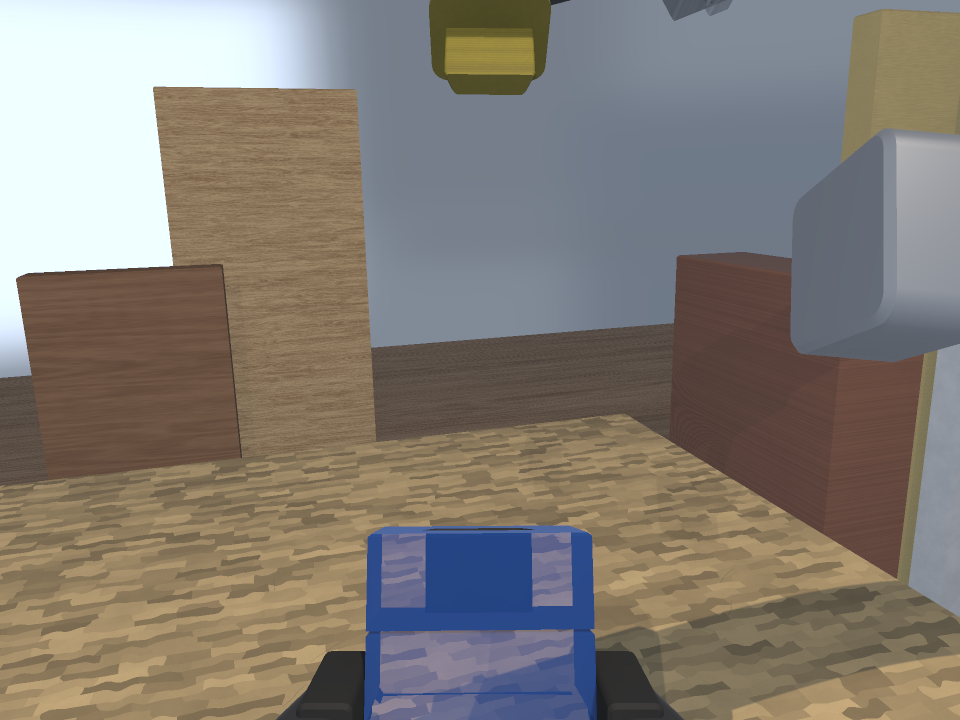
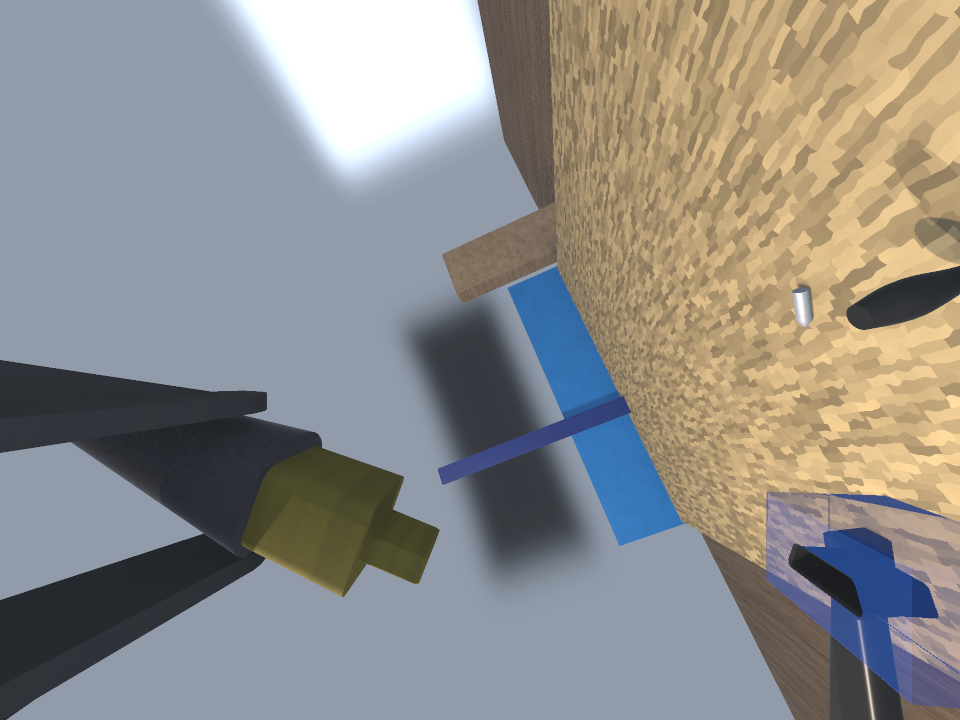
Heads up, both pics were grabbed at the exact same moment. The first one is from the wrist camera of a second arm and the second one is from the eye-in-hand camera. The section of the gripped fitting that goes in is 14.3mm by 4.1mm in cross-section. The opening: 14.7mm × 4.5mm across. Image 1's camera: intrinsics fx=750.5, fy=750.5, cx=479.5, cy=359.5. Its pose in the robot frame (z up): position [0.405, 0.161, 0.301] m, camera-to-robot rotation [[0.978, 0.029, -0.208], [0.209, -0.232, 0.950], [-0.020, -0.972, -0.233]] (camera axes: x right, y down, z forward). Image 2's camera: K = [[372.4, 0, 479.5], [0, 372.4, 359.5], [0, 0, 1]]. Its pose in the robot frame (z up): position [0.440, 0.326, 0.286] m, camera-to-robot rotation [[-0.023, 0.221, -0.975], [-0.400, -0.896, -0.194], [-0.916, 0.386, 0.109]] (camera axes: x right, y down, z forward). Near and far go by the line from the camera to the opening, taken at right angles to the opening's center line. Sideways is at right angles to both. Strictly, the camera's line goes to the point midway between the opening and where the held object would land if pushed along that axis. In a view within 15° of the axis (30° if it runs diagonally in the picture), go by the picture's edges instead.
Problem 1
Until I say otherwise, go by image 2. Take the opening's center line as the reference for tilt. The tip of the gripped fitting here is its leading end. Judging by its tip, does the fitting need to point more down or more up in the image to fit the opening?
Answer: up
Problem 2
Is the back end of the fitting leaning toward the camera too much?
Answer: Yes
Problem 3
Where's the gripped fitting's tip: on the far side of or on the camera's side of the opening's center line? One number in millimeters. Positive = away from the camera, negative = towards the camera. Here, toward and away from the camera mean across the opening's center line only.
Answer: -2
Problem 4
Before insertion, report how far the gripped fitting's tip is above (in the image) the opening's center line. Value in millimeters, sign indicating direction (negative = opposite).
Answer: 0
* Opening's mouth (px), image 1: (478, 529)
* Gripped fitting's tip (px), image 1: (489, 84)
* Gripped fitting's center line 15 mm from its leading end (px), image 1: (489, 23)
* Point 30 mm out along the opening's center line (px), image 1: (477, 321)
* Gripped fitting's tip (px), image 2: (430, 552)
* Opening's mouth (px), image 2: (821, 574)
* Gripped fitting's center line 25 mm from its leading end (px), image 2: (309, 501)
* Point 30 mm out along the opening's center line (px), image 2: (642, 564)
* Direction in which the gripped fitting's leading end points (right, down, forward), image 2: [0.93, 0.35, -0.07]
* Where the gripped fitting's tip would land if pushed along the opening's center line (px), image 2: (831, 573)
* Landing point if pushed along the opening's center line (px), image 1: (492, 528)
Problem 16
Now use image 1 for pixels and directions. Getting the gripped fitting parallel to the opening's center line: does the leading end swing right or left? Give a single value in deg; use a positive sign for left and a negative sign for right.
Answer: 0
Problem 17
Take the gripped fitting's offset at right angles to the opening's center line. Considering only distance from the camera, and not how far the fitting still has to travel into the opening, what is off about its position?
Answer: It is too far from the camera
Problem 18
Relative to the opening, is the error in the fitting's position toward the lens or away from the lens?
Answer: Away from the lens
